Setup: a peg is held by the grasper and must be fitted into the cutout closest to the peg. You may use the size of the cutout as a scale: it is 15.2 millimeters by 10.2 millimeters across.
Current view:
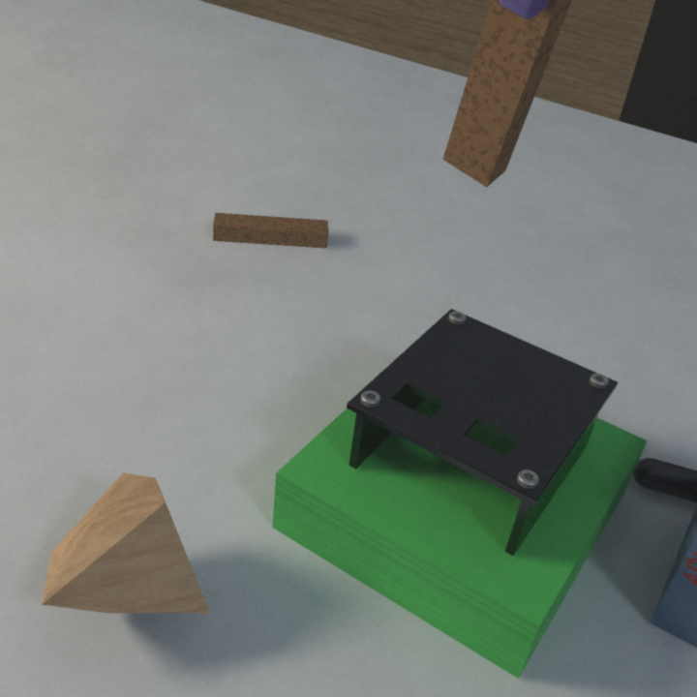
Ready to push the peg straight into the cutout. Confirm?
Not yet. Swing the peg's top 6.0° left and 15.2° to the far side, pivoting on its lower end. Turn it 3.1° counterclockwise, as seen from its top. Move the peg 0.002 m left and 0.001 m to the far side. Then guide it straight in.
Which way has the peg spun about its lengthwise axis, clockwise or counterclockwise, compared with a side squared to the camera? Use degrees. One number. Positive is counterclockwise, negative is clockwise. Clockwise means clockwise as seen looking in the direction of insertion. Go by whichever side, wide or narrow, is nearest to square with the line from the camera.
-21.3
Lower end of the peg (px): (473, 166)
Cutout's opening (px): (418, 400)
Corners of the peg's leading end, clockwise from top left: (442, 160), (461, 144), (505, 172), (486, 188)
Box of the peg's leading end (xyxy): [442, 144, 505, 188]
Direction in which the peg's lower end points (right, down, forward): [-0.15, 0.59, 0.80]
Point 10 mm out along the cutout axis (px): (423, 377)
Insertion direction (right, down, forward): [-0.10, 0.79, 0.60]
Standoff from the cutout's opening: 0.085 m
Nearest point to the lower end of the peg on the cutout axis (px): (465, 163)
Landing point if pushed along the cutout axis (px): (425, 403)
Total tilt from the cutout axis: 16.3°
